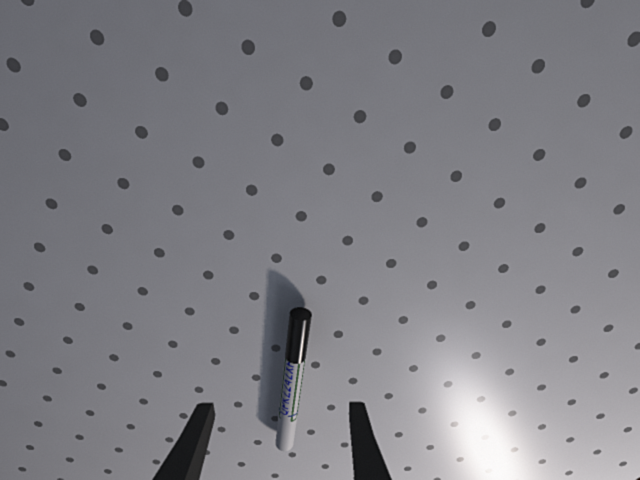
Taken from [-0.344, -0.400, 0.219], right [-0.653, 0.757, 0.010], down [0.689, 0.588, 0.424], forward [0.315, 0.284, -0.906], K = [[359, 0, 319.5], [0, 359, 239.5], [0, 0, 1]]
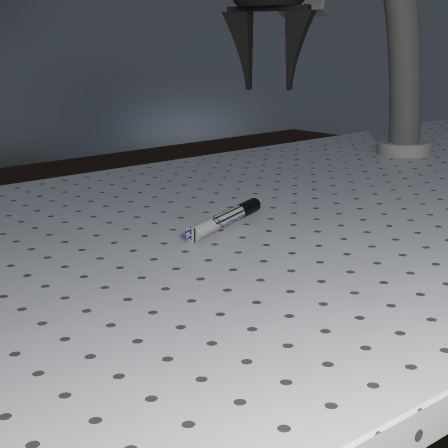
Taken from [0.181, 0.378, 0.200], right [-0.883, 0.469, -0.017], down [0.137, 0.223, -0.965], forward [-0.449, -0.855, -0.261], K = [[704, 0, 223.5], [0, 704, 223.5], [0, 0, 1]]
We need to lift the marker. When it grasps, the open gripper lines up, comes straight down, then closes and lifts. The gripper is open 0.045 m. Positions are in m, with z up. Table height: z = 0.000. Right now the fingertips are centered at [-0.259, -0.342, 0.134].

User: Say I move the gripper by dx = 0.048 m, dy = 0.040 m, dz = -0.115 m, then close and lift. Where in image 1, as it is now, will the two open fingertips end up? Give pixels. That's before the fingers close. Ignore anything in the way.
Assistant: [266, 331] and [330, 331]

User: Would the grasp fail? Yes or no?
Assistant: Yes

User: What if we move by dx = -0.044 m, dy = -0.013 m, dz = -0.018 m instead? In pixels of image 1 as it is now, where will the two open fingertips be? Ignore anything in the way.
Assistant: [269, 273] and [404, 272]

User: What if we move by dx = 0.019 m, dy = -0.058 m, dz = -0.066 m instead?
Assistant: [124, 256] and [220, 255]

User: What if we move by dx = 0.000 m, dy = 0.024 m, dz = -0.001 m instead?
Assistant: [271, 436] and [397, 435]

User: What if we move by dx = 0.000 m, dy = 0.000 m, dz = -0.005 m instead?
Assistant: [217, 397] and [347, 396]

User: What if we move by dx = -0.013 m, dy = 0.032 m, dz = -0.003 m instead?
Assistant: [313, 423] and [440, 422]

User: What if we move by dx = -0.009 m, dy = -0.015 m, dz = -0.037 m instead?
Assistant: [220, 302] and [330, 302]
